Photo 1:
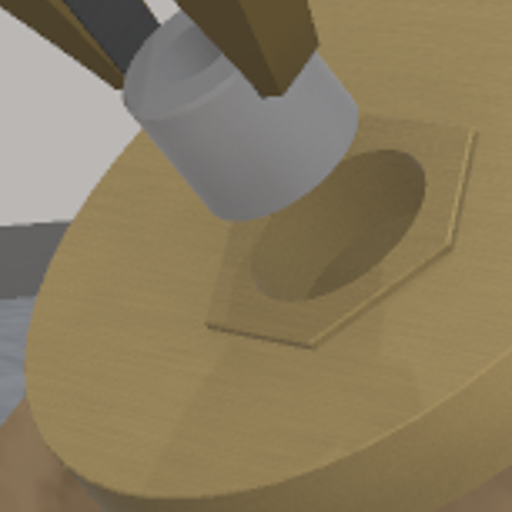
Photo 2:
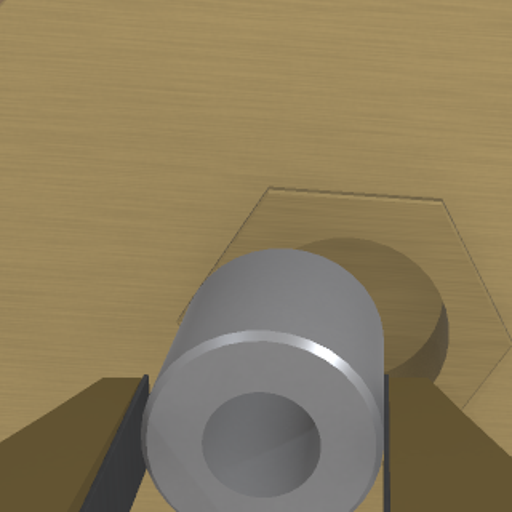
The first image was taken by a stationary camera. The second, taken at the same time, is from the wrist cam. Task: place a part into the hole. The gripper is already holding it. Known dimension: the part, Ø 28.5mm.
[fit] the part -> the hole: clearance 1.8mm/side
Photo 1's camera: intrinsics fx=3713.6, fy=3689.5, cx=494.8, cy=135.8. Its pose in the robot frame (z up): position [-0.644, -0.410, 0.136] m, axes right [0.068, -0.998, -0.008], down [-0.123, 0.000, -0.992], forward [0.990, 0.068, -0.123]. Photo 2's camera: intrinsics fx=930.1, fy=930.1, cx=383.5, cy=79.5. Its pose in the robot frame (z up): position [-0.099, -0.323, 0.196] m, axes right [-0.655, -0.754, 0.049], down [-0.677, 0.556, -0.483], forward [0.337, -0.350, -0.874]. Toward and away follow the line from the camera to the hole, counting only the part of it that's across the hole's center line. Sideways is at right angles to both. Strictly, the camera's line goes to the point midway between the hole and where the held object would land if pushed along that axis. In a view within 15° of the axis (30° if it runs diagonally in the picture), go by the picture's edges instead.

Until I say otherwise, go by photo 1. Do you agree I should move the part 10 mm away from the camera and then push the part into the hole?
Not yet. That move goes the wrong way. Shift the part 10 mm towards the camera. Then slide it straight in.
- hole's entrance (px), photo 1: (337, 224)
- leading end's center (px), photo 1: (280, 154)
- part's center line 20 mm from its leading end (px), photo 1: (211, 66)
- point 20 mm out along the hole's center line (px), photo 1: (269, 138)
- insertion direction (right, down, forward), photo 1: [0.50, 0.68, 0.54]
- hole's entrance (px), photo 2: (345, 334)
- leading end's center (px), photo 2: (283, 342)
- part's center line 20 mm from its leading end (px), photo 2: (265, 425)
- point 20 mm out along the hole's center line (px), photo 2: (339, 408)
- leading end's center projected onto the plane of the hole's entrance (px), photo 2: (290, 306)
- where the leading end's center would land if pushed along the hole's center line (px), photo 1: (317, 200)
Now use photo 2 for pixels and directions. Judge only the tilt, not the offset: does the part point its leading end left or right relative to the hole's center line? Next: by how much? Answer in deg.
0°
